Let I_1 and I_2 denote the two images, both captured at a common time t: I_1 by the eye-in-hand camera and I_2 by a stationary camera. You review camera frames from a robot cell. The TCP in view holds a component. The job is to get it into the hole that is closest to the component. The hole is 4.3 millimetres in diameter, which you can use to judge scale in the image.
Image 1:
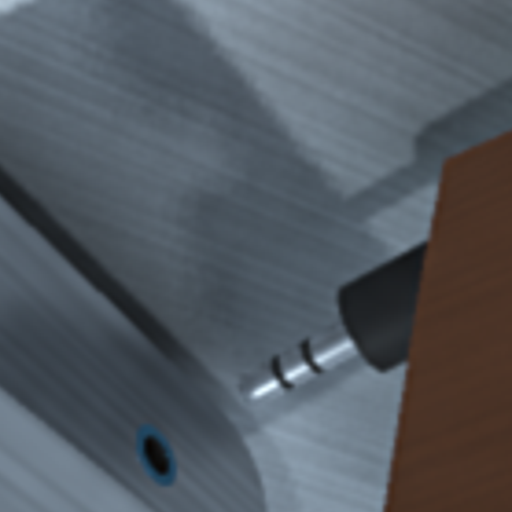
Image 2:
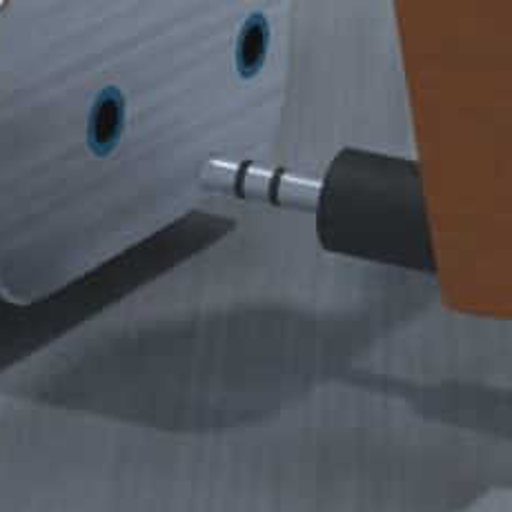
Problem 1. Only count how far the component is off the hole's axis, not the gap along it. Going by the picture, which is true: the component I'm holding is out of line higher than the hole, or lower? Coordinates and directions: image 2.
lower

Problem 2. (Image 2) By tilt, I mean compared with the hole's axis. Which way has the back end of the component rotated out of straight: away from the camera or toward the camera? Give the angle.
Away from the camera, 2°

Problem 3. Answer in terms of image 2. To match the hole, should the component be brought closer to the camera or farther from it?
Closer
